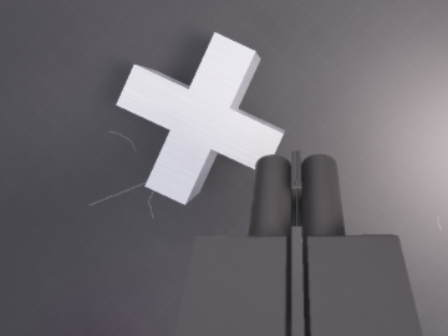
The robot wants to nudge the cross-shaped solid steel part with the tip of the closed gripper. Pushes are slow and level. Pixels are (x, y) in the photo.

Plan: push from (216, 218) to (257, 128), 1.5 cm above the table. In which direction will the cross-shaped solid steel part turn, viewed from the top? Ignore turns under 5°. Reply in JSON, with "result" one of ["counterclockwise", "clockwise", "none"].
{"result": "counterclockwise"}

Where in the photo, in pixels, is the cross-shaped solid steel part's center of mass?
(206, 118)

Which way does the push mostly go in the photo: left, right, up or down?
up
